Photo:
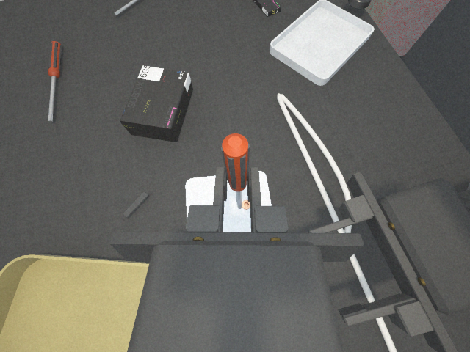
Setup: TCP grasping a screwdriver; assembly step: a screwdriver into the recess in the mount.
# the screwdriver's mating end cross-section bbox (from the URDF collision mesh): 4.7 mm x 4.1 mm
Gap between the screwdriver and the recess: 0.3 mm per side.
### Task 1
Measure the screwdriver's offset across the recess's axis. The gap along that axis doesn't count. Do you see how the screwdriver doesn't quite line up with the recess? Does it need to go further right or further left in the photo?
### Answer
It needs to go further right.

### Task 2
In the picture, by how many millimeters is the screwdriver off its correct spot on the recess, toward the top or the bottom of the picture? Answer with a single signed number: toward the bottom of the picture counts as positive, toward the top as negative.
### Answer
+3 mm

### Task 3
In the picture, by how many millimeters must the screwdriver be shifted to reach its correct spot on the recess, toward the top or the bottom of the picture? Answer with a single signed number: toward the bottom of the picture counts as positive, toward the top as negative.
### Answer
-3 mm

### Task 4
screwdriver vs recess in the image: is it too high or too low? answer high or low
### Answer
low

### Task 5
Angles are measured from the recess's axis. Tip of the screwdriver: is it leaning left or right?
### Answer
Right.
